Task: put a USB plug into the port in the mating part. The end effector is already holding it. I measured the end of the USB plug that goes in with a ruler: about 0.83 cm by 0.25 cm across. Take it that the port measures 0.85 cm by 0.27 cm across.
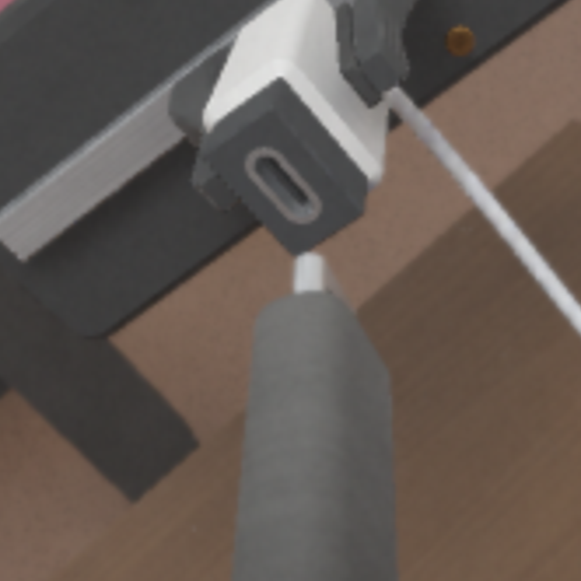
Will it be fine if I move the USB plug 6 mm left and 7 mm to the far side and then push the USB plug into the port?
No. Swing the USB plug's rear end 6 deg left and 9 deg to the near side, pivoting on its tip. Turn it 15 deg counterclockwise, as seen from its rear end. Then make that move, and slide it straight in.
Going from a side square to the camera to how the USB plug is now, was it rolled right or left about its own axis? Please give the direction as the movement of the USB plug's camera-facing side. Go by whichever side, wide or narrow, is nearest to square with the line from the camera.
left
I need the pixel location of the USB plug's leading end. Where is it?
(326, 287)
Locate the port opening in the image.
(283, 186)
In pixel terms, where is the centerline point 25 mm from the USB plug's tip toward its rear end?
(320, 549)
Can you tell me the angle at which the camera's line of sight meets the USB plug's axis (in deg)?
43 deg
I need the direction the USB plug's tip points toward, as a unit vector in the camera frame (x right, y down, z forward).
[-0.05, -0.66, 0.75]
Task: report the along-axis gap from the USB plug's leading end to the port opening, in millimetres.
29 mm
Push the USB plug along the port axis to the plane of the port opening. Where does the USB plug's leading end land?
(349, 138)
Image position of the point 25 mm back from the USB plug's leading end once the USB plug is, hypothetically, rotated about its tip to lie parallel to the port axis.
(291, 506)
